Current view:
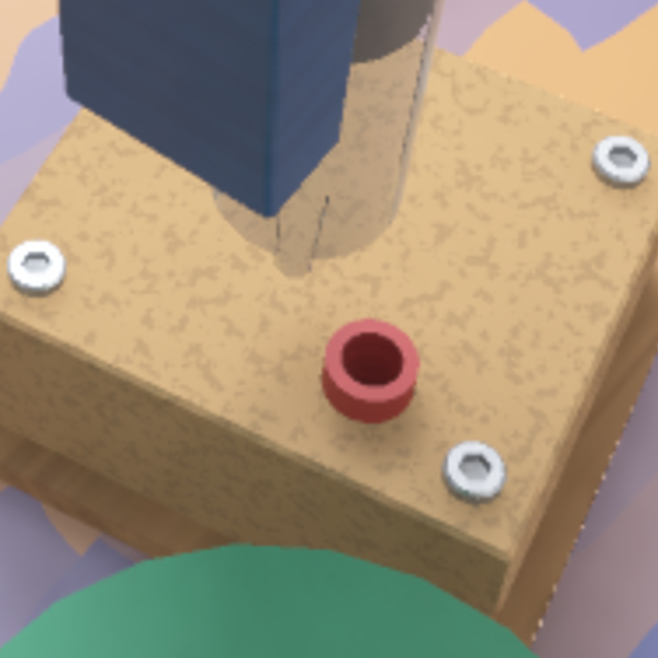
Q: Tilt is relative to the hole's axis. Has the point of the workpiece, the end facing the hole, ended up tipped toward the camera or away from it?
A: Away from it
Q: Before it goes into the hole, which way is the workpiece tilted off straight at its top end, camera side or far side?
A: Camera side
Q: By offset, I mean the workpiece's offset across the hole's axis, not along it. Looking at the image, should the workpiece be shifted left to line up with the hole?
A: No
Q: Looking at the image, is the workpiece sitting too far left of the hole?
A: Yes
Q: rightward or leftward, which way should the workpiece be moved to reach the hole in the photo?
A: rightward
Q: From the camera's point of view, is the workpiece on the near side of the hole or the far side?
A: The far side.
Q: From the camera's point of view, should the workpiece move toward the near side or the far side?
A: Toward the near side.
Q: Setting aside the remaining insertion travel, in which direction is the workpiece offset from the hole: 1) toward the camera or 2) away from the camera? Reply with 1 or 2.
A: 2
